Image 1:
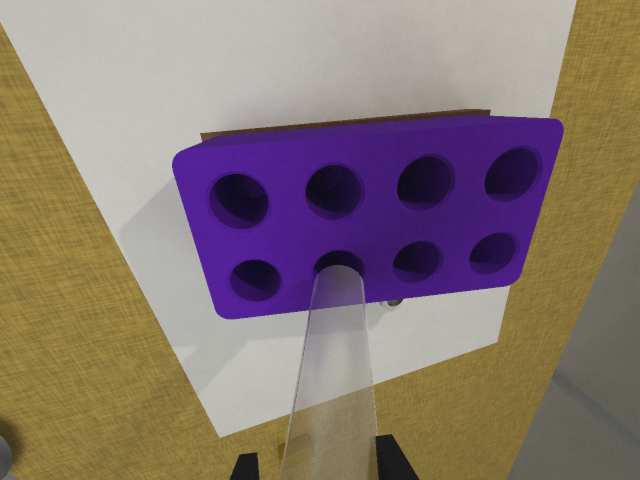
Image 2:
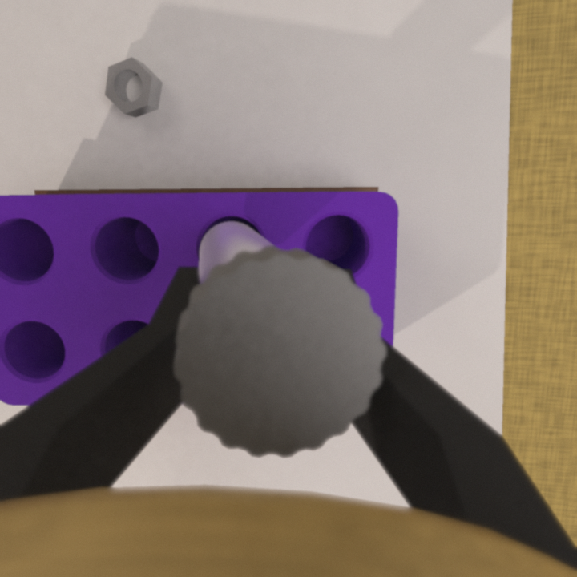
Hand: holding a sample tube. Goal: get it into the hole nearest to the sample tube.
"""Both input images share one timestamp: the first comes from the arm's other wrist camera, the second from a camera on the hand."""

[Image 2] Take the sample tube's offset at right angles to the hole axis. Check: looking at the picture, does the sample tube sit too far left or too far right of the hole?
Too far right
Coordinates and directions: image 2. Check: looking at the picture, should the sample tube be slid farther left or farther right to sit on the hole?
Farther left
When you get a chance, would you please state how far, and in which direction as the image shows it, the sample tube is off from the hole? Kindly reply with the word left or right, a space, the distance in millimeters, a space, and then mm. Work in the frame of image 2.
right 1.3 mm
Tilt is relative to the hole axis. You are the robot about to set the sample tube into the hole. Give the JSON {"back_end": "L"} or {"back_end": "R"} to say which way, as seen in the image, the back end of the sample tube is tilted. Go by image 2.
{"back_end": "R"}
